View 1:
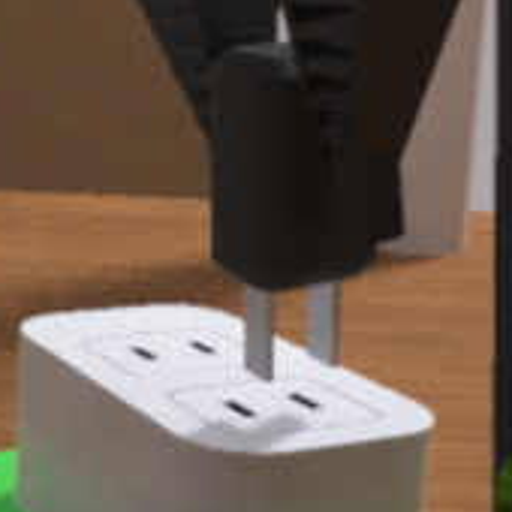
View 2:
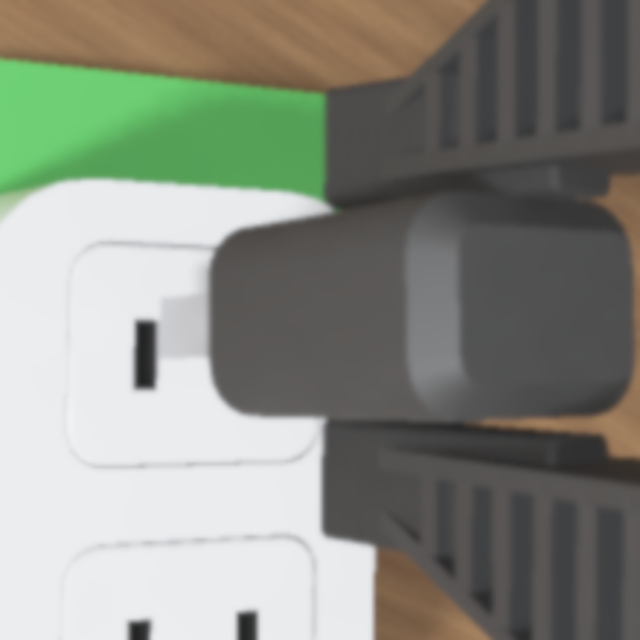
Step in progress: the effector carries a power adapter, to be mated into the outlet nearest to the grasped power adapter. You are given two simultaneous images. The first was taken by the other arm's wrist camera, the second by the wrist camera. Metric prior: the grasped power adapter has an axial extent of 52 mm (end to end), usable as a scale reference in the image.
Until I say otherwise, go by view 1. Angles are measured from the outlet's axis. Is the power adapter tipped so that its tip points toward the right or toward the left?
Its tip points toward the right.

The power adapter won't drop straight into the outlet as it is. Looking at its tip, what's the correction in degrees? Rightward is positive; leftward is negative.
-3°

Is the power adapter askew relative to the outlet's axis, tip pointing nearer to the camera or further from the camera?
further

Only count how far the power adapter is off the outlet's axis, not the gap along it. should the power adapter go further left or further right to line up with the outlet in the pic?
further left

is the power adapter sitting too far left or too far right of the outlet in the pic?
too far right

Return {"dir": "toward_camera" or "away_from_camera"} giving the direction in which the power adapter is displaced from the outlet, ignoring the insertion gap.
{"dir": "toward_camera"}

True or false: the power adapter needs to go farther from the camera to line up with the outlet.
True
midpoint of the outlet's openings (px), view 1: (272, 405)
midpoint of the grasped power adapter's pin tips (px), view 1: (291, 369)
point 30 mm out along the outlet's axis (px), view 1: (285, 227)
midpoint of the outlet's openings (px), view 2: (200, 355)
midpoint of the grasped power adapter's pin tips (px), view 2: (218, 328)
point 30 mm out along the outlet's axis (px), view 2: (329, 363)
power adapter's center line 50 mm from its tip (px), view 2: (529, 307)
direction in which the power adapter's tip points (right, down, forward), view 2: [-0.61, 0.05, 0.79]
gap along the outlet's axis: 0.70 cm
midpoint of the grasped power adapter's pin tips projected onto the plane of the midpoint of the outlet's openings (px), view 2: (192, 328)
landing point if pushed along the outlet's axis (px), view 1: (287, 410)
